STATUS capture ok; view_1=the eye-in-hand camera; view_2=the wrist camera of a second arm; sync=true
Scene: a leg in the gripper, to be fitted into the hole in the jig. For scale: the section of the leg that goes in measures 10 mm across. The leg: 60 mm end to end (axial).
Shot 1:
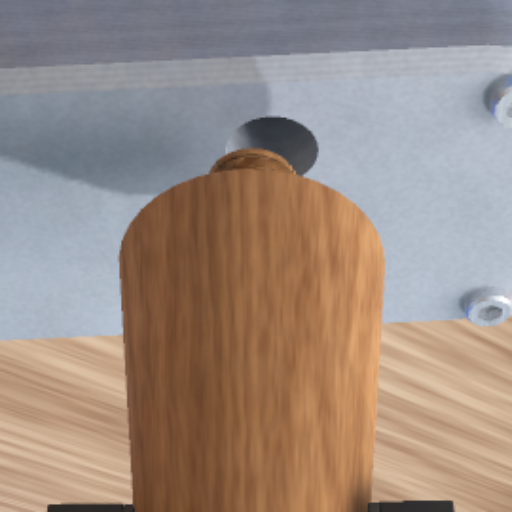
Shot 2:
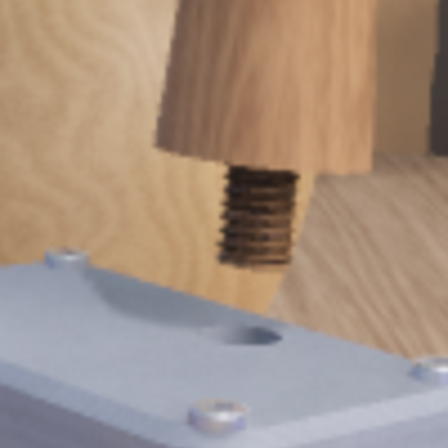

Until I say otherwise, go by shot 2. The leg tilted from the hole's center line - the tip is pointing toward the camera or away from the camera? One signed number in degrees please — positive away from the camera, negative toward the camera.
-3
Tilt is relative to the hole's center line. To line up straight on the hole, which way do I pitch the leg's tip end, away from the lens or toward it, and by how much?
Away from the lens, 3°
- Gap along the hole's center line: 8.0 mm
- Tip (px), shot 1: [252, 181]
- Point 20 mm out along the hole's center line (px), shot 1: [275, 289]
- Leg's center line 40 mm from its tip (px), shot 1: [252, 491]
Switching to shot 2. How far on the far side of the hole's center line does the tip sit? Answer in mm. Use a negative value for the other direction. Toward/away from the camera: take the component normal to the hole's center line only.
4.1
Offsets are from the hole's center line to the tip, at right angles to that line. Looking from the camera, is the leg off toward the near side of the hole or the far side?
Far side
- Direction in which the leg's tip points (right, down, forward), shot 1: [-0.02, -0.83, 0.56]
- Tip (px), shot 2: [253, 264]
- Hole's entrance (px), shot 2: [239, 335]
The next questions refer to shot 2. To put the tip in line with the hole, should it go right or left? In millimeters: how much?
Left, 1.2 mm
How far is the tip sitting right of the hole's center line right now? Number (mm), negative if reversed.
1.2
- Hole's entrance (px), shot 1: [272, 151]
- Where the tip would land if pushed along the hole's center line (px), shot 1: [251, 127]
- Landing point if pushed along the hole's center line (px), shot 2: [250, 328]
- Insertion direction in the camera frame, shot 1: [-0.03, -0.86, 0.51]
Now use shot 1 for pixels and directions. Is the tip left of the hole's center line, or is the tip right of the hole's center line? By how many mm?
Left, 2.3 mm
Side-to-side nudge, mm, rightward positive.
2.3 mm
